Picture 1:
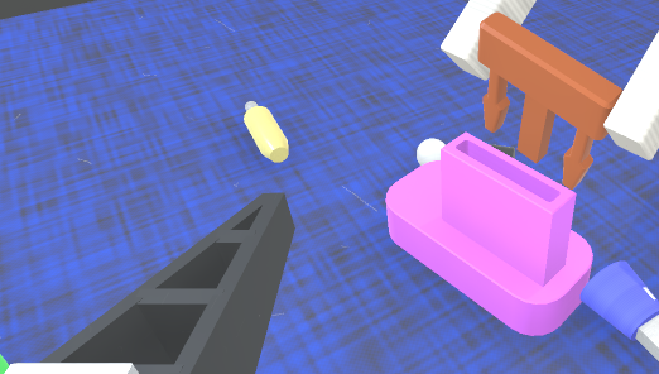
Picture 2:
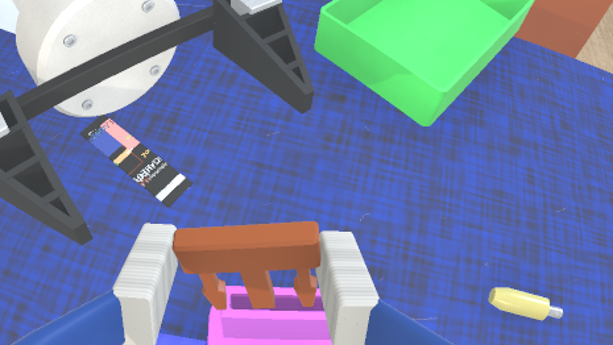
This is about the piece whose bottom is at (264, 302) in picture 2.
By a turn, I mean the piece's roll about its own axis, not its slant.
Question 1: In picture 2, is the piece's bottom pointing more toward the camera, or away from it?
away

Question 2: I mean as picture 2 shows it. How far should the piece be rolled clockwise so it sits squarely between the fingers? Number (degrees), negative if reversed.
-1.0

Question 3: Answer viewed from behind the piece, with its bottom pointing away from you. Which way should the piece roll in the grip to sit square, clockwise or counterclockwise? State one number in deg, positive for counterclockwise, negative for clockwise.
1.0

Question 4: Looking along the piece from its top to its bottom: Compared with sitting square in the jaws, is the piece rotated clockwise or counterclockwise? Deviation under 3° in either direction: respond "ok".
ok
